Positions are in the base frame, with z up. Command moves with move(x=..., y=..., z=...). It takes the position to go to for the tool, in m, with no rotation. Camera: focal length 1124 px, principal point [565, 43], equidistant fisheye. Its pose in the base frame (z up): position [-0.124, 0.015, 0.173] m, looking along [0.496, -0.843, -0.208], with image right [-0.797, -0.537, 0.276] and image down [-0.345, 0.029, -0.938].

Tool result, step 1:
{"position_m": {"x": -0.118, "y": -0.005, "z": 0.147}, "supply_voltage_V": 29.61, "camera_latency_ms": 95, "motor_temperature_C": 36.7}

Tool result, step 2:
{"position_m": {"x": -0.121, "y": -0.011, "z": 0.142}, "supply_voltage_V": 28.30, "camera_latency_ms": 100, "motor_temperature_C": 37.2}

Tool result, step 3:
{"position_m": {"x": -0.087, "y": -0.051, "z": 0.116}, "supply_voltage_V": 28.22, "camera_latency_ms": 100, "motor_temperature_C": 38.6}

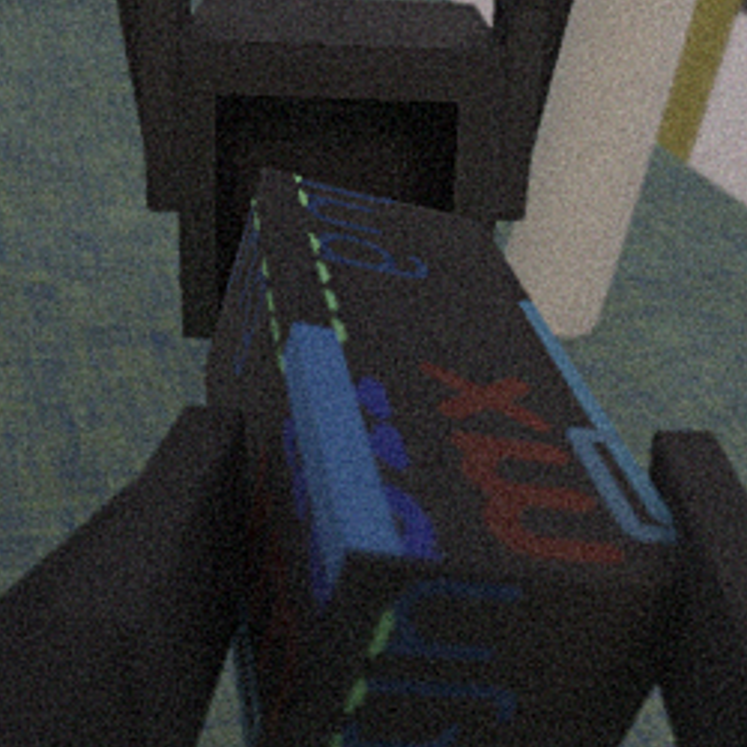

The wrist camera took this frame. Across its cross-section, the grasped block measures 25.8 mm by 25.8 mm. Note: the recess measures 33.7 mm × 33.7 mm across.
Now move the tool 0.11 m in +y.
move(x=-0.087, y=0.059, z=0.116)
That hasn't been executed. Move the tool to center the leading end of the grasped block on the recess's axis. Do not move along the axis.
move(x=-0.087, y=-0.051, z=0.114)
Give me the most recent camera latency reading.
100 ms
